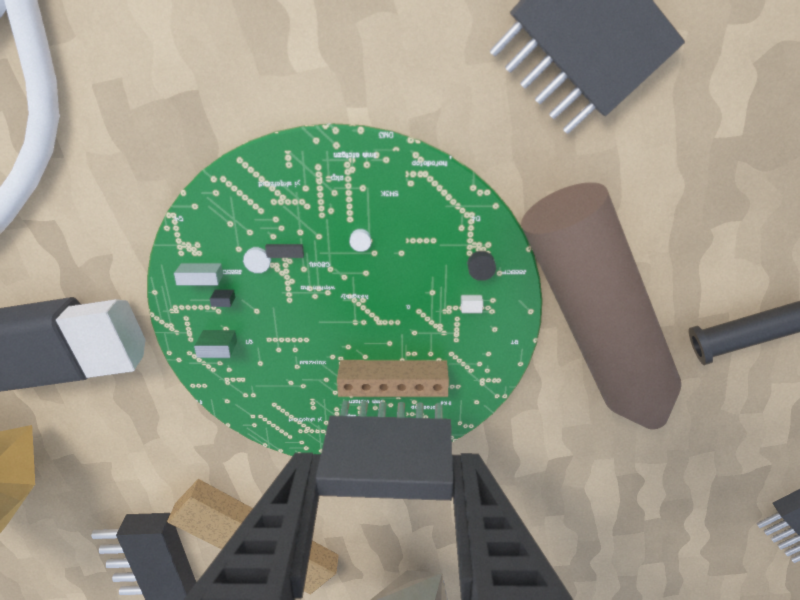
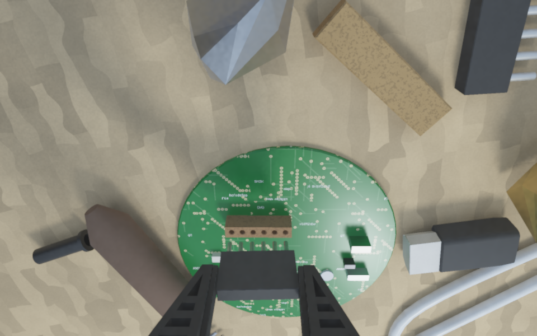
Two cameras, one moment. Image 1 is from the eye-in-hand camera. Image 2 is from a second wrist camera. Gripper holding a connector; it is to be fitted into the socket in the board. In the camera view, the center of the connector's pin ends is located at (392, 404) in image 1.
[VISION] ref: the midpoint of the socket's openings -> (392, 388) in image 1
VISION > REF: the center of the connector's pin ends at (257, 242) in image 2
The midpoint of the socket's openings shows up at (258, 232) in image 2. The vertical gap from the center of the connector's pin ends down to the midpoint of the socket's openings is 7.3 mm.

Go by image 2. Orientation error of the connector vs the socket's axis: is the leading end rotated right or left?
left
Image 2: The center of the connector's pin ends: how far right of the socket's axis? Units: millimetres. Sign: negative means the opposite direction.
0.0
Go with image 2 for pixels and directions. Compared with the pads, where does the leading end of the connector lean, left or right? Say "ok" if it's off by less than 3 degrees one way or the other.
ok
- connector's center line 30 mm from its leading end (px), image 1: (384, 489)
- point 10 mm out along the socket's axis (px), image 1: (391, 411)
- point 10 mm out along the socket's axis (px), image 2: (257, 246)
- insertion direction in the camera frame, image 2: [0.01, -0.50, 0.87]
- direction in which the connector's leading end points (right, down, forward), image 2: [-0.02, -0.49, 0.87]
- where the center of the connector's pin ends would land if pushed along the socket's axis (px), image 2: (258, 232)
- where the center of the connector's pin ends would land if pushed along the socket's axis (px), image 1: (392, 387)
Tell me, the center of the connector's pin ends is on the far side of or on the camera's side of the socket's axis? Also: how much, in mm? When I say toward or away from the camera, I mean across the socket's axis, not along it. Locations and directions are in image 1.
camera's side, 0.1 mm
